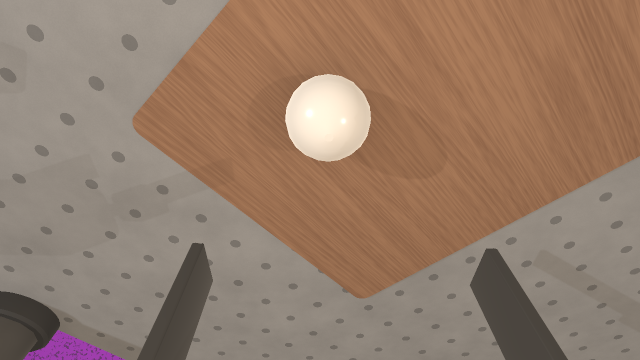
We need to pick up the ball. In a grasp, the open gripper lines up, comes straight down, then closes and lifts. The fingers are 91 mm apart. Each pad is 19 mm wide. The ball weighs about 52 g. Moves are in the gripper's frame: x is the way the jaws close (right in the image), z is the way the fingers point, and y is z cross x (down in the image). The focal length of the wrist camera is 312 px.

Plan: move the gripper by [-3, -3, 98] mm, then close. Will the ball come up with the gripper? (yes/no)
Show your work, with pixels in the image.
Open fingertips: [252, 131] and [404, 134]
Their height above the table: 48 mm
Way in: clear.
The fingers overlap it by 7 mm from their tips.
They meet a corner or a slope.
That's too steep for friction to hold.
Answer: no
